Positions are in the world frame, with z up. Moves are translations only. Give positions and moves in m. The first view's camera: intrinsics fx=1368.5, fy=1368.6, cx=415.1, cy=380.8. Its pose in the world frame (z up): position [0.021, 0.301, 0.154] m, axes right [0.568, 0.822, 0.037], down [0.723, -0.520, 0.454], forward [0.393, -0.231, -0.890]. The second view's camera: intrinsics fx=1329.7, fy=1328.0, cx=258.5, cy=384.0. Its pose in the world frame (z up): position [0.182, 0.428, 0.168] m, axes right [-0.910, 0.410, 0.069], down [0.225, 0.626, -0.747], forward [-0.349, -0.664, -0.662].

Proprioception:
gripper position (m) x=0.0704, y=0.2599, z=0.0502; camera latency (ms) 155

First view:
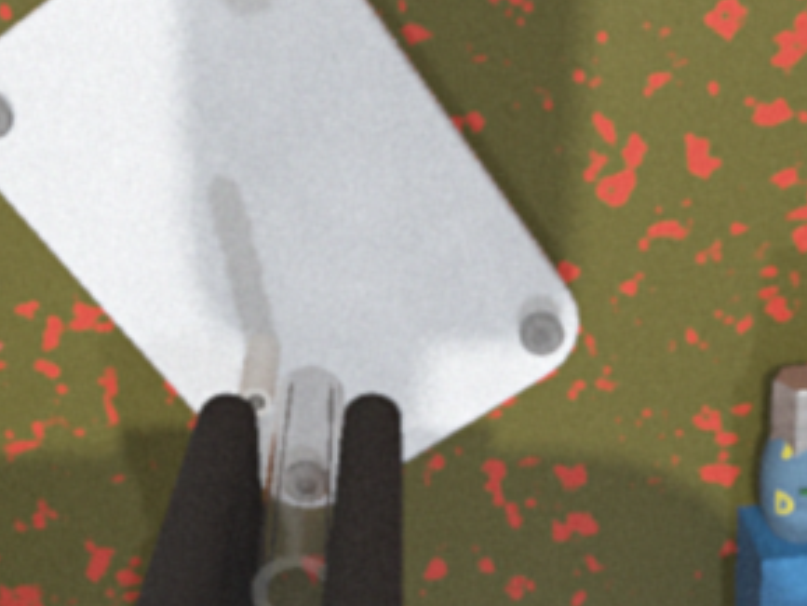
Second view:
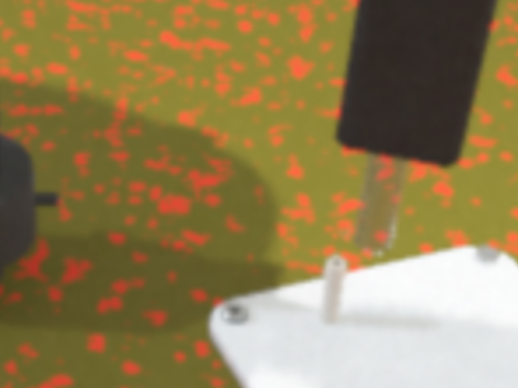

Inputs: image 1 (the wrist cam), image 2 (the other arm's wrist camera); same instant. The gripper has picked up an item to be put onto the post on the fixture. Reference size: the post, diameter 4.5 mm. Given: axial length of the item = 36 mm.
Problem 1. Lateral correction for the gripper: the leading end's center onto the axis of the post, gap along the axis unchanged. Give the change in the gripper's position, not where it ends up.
x=0.0014, y=-0.0092, z=0.0000
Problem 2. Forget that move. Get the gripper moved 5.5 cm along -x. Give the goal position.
x=0.0154, y=0.2599, z=0.0502
